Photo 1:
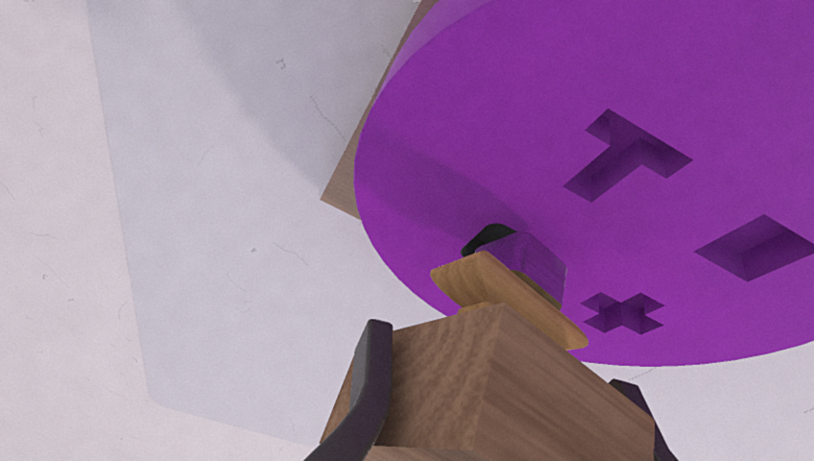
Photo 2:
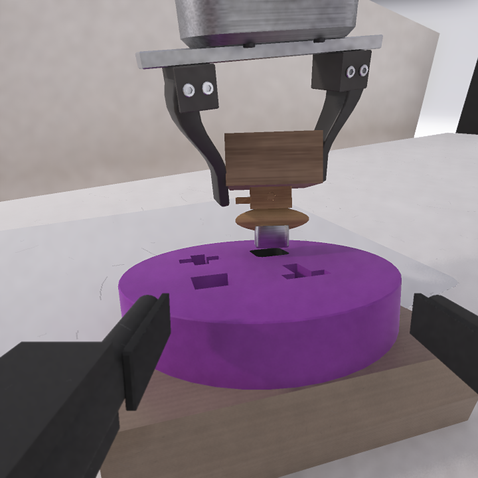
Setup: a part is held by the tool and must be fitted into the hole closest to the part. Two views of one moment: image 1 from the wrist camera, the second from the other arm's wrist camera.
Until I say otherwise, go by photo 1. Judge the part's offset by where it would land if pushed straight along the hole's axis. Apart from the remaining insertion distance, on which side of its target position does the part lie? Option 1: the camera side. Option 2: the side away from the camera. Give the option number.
1
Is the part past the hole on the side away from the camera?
No
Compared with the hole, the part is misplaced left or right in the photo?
Right
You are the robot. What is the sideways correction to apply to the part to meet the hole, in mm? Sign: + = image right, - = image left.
-4.7 mm
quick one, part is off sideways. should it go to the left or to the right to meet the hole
to the left
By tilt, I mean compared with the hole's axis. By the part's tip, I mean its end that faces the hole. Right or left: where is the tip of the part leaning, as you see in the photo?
right
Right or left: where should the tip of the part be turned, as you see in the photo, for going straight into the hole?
left
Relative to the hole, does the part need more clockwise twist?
No.
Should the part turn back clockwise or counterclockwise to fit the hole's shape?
counterclockwise
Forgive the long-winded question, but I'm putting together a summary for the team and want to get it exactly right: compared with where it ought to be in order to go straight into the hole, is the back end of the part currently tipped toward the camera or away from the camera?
Away
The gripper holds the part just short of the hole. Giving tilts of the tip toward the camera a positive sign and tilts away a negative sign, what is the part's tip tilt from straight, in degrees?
+2°
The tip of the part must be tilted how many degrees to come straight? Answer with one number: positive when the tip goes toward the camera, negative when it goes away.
-2°
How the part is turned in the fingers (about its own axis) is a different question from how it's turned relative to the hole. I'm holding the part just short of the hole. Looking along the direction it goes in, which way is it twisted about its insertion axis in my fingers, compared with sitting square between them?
Clockwise
